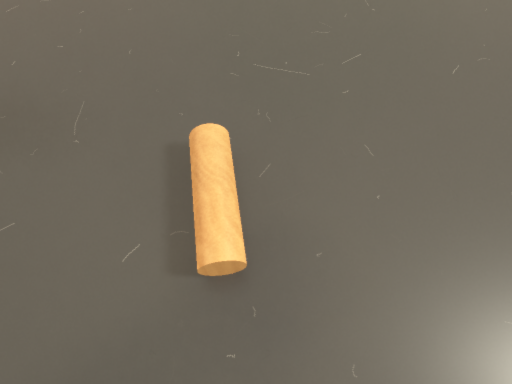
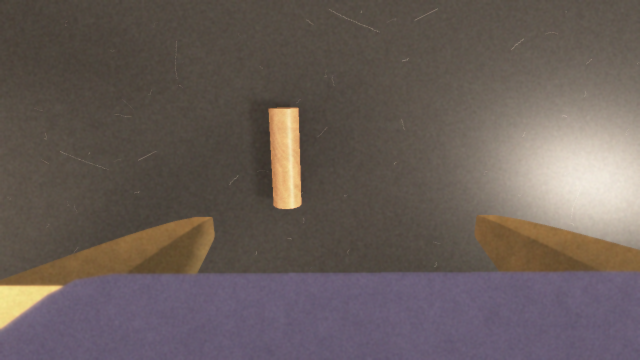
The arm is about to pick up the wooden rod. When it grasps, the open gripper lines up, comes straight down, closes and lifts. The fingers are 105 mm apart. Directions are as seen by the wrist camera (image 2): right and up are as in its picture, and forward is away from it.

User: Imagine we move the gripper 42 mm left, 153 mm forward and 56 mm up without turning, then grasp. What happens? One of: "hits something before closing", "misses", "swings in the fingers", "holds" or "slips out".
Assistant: slips out

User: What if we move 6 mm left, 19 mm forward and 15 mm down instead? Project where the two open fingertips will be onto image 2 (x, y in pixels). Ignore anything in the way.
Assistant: (212, 253) and (442, 251)
